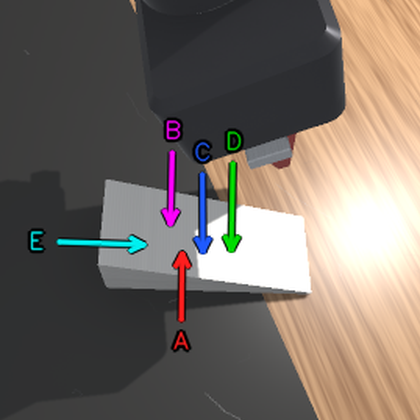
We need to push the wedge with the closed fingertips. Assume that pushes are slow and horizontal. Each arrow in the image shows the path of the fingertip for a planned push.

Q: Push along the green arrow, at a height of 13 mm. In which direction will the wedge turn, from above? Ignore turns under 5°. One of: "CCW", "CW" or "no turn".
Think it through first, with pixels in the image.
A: The push goes from (232, 163) to (231, 249).
In the image, it goes mostly down.
The center of mass is at (180, 242).
The push's line passes right of the center of mass.
Pushing down, right of the center of mass, turns it clockwise.
Answer: CW
